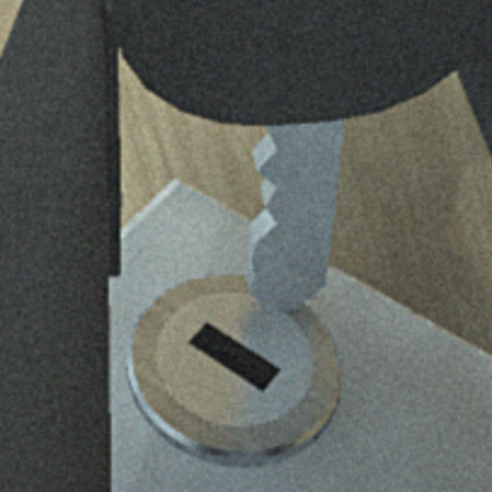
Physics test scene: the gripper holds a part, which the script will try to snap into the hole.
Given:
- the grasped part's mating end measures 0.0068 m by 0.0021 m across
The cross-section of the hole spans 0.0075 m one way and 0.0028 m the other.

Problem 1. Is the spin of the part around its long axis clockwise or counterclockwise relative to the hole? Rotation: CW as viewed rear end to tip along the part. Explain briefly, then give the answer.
Across its tip, its midline runs from (268, 301) to (292, 300)
Matched to the hole, that would run from (270, 294) to (290, 307)
So it's rolled about 43° counterclockwise
Answer: counterclockwise
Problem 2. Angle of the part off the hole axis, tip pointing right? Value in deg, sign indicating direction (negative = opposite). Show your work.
Tip at (280, 301)
30 mm back along its center line: (302, 34)
If it were straight, that would be at (310, 26)
The difference has a component of 7.4 px left
At about 14.37 px/mm, that's 7.4 / 14.37 = 0.5 mm
Its rear end leans asin(0.5 / 30) = 1° that way, so its tip points right
Answer: 1
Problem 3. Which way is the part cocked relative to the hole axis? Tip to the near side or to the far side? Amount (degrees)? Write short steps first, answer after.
Tip at (280, 301)
30 mm back along its center line: (302, 34)
If it were straight, that would be at (310, 26)
The difference has a component of 8.4 px to the near side
At about 8.57 px/mm, that's 8.4 / 8.57 = 1.0 mm
Its rear end leans asin(1.0 / 30) = 2° that way, so its tip points to the far side
Answer: far side, 2°
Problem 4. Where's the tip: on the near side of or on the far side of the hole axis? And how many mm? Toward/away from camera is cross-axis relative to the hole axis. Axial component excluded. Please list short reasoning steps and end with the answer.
Tip at (280, 301), hole at (233, 356)
Gap along the axis ≈ 0.2 mm
Pushed straight in, it lands at (280, 302)
Its miss has a component of 59.9 px to the far side
Scale that way ≈ 9.79 px/mm
Offset = 59.9 / 9.79 = 6.1 mm
Answer: far side, 6.1 mm
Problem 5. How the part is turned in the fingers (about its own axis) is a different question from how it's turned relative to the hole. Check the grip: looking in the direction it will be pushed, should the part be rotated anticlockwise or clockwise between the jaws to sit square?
It should be rotated clockwise between the jaws.
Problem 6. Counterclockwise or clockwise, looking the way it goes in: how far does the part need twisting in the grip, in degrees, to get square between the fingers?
clockwise, 3 degrees
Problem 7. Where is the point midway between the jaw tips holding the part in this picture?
(287, 19)
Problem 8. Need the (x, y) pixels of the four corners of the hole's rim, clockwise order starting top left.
(206, 321), (281, 369), (262, 393), (187, 342)
